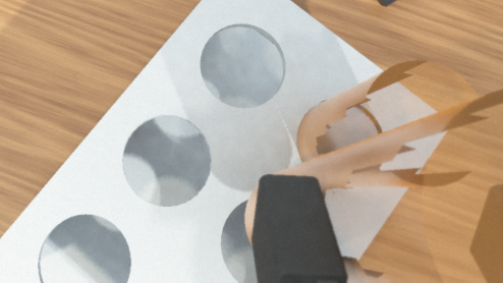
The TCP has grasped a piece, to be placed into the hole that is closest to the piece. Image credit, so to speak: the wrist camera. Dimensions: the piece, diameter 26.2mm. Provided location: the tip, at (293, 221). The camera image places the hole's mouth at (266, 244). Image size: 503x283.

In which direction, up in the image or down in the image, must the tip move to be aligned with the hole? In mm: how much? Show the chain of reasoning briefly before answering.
Tip at (293, 221), hole at (266, 244)
Gap along the axis ≈ 19.3 mm
Pushed straight in, it lands at (279, 217)
Its miss has a component of 26.3 px up in the image
Scale that way ≈ 3.63 px/mm
Offset = 26.3 / 3.63 = 7.2 mm
Final answer: Down, 7.2 mm
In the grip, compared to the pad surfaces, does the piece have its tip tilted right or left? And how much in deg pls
Left, 1 degree
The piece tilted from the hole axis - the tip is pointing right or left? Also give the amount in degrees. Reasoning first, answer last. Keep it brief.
Tip at (293, 221)
50 mm back along its center line: (352, 220)
If it were straight, that would be at (349, 233)
The difference has a component of 4.1 px right
At about 5.27 px/mm, that's 4.1 / 5.27 = 0.8 mm
Its rear end leans asin(0.8 / 50) = 1° that way, so its tip points left
Final answer: Left, 1 degree
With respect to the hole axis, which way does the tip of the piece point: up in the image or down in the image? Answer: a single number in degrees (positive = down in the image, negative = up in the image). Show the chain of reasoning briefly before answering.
Tip at (293, 221)
50 mm back along its center line: (352, 220)
If it were straight, that would be at (349, 233)
The difference has a component of 13.0 px up in the image
At about 5.6 px/mm, that's 13.0 / 5.6 = 2.3 mm
Its rear end leans asin(2.3 / 50) = 3° that way, so its tip points down in the image
Final answer: 3
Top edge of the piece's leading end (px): (290, 175)
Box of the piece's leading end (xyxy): [249, 175, 337, 269]
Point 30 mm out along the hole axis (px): (287, 254)
